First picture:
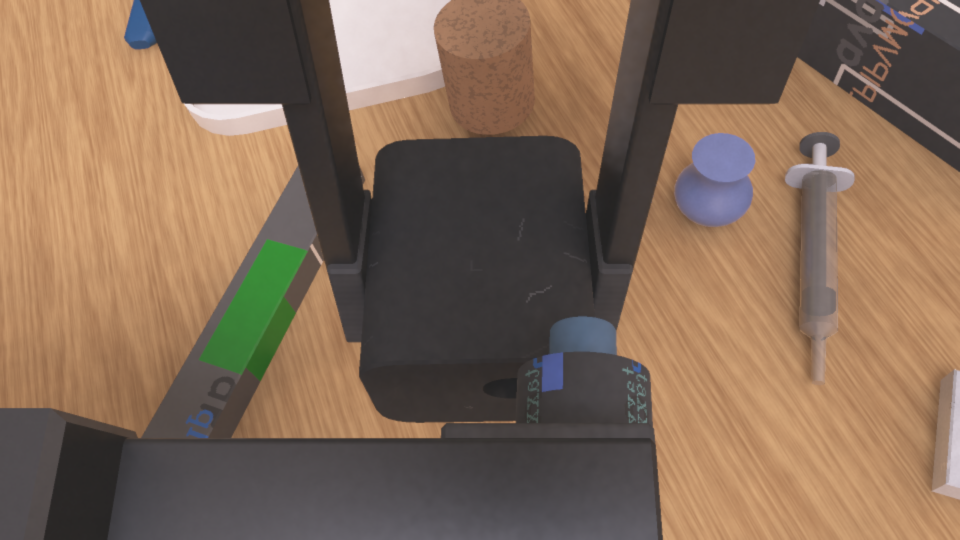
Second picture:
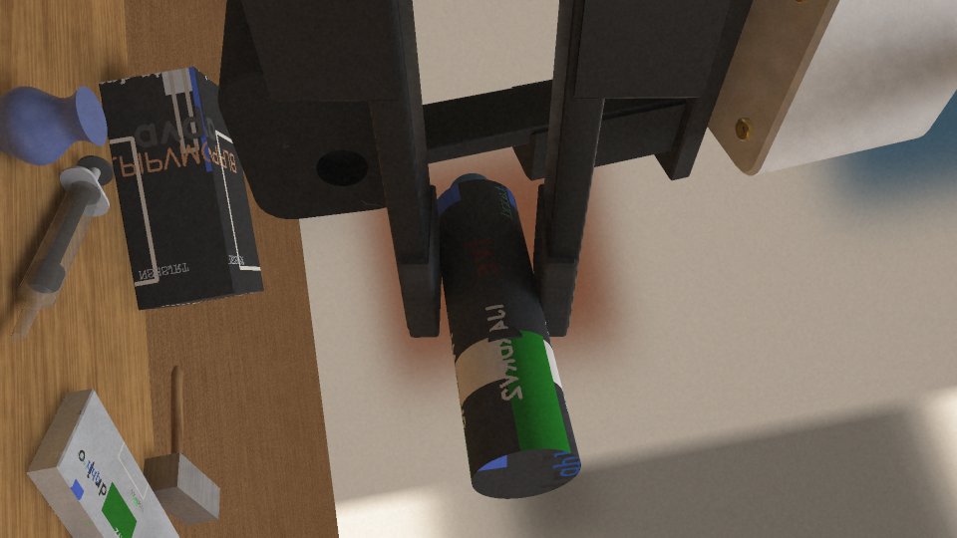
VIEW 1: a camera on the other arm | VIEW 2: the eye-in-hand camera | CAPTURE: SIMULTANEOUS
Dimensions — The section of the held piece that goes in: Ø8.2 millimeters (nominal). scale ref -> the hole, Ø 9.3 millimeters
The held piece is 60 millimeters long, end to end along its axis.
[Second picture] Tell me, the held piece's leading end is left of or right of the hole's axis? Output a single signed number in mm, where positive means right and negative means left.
23

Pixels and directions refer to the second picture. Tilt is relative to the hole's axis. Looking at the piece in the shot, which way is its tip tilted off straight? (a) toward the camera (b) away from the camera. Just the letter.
b

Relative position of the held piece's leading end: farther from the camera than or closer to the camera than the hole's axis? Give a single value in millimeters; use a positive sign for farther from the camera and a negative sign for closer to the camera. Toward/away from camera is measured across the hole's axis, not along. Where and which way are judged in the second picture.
9
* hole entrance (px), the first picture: (512, 388)
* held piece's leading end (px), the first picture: (582, 329)
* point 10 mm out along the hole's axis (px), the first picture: (514, 453)
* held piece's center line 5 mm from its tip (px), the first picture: (583, 367)
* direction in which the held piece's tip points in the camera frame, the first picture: [0.06, -0.88, 0.47]
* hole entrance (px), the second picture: (342, 168)
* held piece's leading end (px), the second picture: (470, 188)
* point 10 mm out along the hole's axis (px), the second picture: (344, 209)
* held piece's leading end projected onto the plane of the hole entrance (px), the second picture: (469, 185)
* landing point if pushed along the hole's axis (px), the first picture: (582, 325)

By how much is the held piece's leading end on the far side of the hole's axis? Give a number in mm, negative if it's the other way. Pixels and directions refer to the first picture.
-23

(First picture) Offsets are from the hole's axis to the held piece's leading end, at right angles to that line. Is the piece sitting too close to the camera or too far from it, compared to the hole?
Too close
